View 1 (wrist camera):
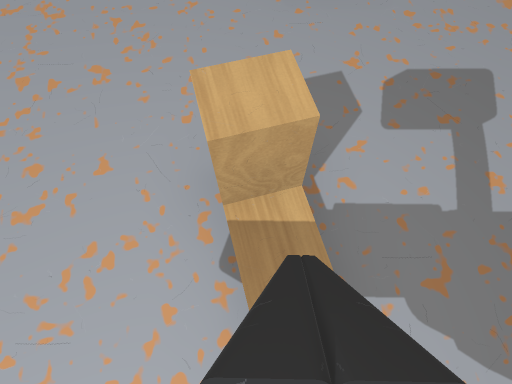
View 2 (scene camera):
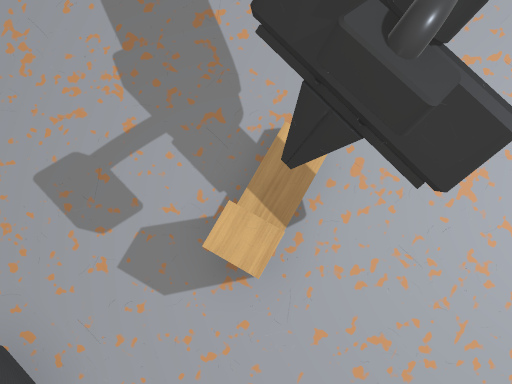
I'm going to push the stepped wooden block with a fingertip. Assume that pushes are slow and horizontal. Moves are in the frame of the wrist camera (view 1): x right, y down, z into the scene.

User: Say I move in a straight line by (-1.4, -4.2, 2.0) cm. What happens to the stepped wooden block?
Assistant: It slides along with almost no turn.

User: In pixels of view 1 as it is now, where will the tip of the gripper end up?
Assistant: (258, 149)

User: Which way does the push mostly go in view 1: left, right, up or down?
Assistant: up
